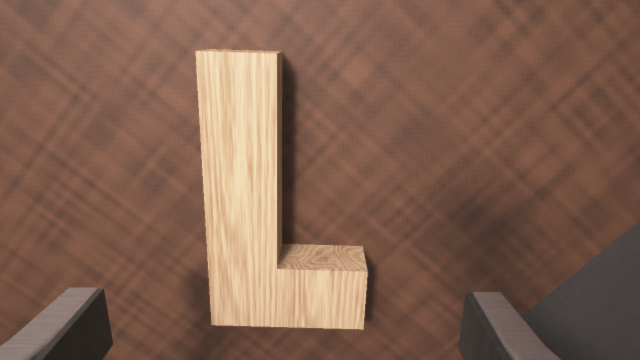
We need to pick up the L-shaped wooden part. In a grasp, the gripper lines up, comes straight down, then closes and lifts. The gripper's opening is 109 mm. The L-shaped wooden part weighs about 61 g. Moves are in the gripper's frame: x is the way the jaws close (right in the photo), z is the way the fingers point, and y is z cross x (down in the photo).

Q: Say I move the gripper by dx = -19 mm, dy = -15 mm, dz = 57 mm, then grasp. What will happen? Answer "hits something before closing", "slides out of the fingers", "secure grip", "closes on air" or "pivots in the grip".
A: secure grip

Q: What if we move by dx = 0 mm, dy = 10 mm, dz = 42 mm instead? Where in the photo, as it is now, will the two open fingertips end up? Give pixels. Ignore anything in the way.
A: (160, 274) and (427, 277)
